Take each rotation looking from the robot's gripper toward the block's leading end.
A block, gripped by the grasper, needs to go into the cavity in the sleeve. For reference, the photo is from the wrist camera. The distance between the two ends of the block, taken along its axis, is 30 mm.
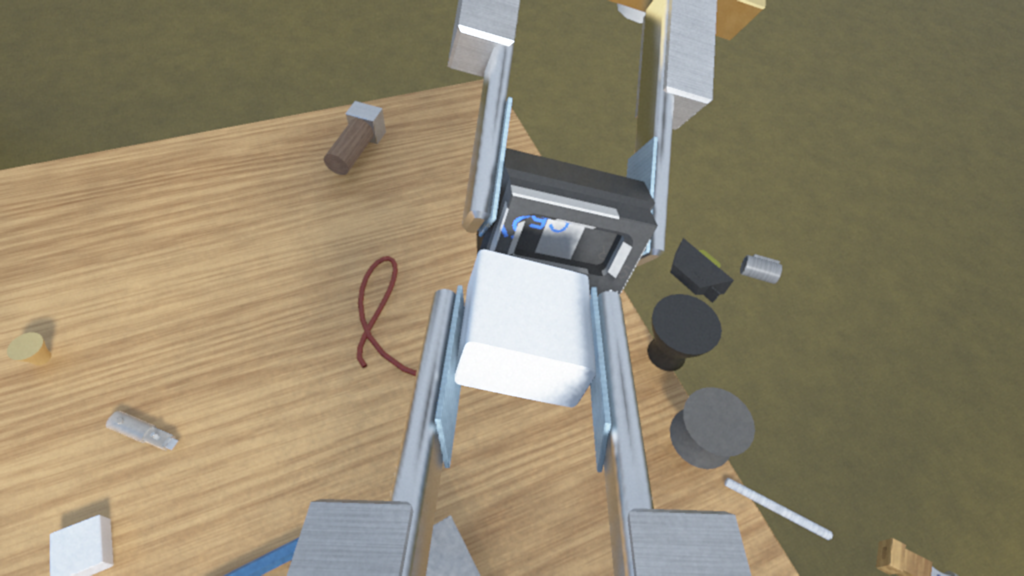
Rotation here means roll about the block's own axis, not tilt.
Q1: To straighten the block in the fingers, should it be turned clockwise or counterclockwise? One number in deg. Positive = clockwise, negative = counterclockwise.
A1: -17
